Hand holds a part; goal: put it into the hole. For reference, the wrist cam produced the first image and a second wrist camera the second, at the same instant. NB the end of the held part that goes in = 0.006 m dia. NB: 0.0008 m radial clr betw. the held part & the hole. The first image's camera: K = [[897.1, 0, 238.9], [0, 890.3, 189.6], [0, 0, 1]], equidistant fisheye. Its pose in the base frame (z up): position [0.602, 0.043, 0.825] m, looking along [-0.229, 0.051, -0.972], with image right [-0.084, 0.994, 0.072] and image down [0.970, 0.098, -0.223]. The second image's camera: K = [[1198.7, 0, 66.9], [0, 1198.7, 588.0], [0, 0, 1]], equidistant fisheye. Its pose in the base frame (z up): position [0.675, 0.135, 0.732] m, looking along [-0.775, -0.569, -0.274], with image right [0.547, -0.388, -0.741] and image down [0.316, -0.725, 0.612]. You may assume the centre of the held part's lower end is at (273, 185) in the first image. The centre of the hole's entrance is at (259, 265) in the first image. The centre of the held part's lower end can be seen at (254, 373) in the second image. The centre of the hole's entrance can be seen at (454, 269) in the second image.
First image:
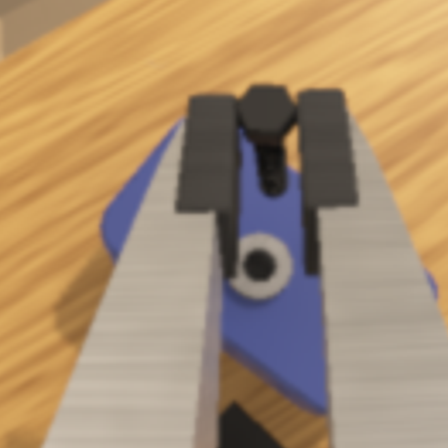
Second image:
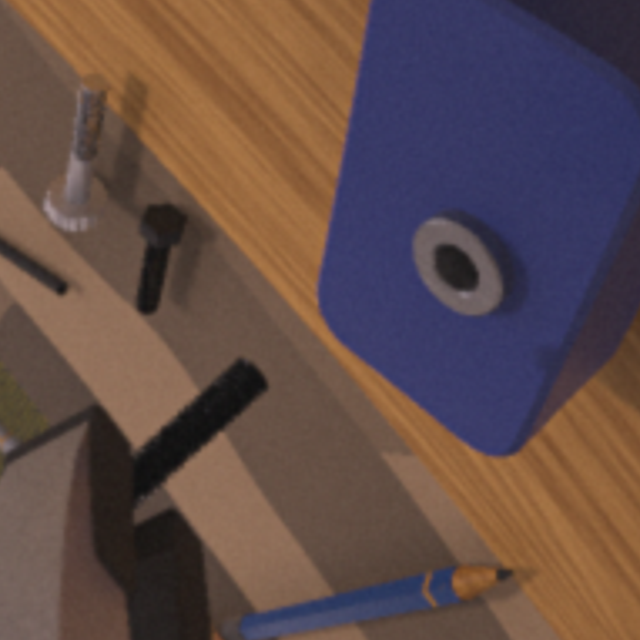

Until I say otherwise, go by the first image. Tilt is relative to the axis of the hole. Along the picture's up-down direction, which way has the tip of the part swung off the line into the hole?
Downward
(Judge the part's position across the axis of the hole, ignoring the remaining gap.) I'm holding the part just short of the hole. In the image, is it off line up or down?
up
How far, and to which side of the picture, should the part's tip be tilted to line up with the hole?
8.3° to the left
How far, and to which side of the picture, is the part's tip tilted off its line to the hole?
8.3° to the right
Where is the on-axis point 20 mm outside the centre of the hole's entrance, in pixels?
(269, 251)
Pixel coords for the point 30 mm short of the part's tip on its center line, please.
(266, 119)
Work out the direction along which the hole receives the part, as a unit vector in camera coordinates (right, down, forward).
[-0.07, 0.22, 0.97]
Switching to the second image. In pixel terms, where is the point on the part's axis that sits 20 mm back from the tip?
(143, 473)
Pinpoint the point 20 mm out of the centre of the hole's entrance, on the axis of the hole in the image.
(362, 346)
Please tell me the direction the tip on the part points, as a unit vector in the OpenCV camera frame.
[0.74, -0.67, 0.08]
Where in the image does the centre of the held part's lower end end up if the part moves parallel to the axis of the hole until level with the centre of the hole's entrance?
(392, 264)
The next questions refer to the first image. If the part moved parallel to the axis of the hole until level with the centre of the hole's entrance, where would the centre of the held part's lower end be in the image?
(259, 214)
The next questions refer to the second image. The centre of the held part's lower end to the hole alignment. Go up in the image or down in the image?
down
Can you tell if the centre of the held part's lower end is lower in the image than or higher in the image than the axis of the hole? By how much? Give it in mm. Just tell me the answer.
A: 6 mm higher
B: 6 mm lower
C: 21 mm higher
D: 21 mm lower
A
